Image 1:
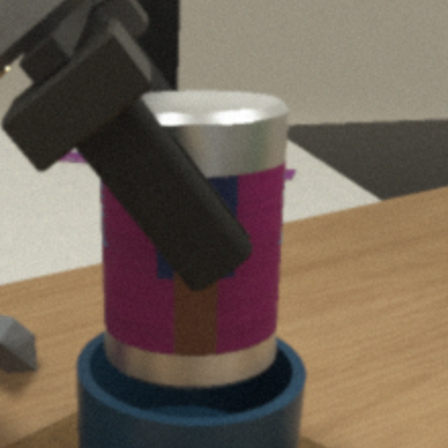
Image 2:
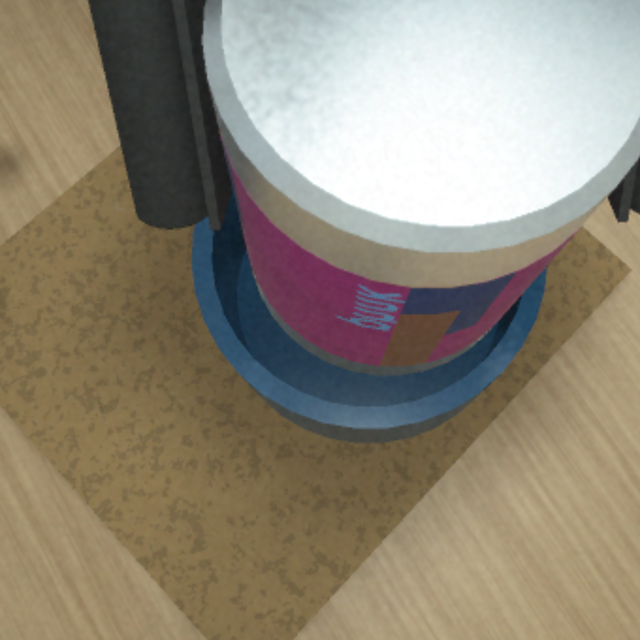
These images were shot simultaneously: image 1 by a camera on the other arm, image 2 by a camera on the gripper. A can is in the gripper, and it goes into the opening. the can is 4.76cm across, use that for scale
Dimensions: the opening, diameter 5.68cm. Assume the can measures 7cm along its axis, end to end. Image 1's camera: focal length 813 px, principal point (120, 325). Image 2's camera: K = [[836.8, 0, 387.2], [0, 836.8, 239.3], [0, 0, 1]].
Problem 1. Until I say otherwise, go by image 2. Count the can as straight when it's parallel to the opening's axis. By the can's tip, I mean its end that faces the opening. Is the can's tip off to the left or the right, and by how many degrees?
The left, 3°
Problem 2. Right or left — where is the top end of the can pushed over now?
It is pushed over to the right.
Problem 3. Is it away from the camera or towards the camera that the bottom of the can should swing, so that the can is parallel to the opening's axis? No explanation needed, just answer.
away
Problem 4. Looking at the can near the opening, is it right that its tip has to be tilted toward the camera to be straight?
No
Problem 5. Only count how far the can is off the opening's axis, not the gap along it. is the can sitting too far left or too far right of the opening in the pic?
too far right
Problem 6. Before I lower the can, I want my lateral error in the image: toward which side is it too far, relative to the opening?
The right.
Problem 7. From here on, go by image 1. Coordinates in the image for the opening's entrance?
(190, 363)
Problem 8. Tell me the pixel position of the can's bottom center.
(189, 354)
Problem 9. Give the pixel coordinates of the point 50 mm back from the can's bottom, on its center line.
(191, 178)
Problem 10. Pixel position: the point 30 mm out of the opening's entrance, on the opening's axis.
(194, 263)
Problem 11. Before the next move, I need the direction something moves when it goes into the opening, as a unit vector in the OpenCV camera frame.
[0.00, 0.90, 0.44]
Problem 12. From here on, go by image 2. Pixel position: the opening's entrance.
(370, 247)
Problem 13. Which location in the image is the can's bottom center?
(385, 244)
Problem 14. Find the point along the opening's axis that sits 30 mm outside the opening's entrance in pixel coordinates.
(372, 185)
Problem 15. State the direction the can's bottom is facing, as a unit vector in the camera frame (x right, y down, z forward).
[-0.08, 0.33, 0.94]
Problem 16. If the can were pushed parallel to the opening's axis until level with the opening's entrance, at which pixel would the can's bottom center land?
(384, 247)
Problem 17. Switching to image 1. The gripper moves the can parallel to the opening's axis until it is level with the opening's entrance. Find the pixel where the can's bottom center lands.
(189, 359)
